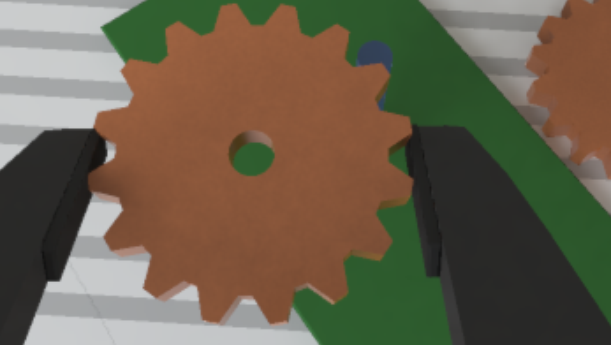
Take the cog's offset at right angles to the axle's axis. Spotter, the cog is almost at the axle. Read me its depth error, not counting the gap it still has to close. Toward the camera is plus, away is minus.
+19.2 mm

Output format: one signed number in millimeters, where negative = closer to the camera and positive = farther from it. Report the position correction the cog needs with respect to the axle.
19.2

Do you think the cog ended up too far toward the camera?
Yes

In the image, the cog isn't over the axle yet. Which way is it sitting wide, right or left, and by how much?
Left, 18.6 mm

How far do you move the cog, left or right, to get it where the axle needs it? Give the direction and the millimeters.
18.6 mm right

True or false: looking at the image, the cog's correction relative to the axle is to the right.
True

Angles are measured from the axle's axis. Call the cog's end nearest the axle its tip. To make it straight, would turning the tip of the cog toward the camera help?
Yes

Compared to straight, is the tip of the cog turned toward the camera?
No
